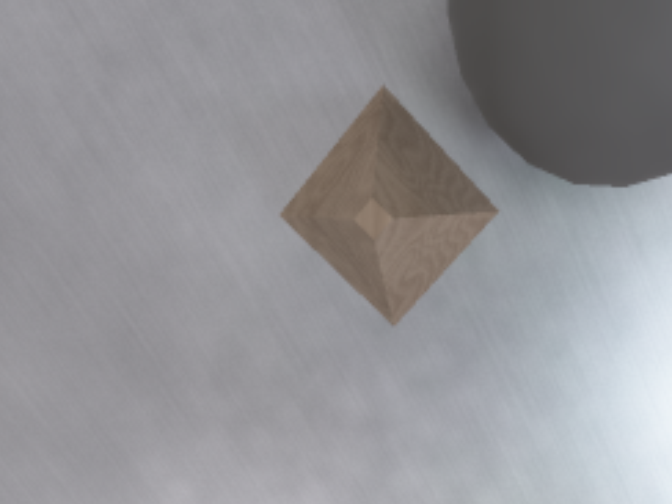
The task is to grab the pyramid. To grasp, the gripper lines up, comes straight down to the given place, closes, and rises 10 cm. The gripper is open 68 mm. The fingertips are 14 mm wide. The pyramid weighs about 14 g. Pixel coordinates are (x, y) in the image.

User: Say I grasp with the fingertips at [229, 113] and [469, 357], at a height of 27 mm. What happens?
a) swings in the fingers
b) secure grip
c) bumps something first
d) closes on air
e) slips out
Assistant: b
